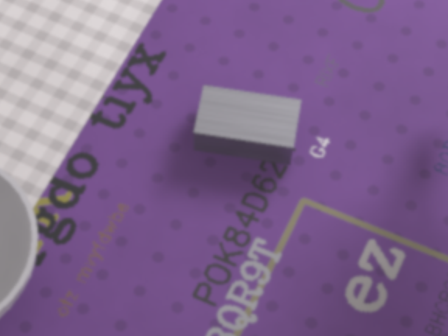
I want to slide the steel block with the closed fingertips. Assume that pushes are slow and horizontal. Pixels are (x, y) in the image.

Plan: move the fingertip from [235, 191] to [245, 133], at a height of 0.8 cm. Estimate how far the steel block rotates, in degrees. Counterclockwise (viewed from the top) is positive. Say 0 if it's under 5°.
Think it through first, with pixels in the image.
In the image, it goes mostly up.
The center of mass is at [246, 125].
The push's line passes through the center of mass.
Pushing up, through the center of mass, slides it with almost no turn.
Answer: 0
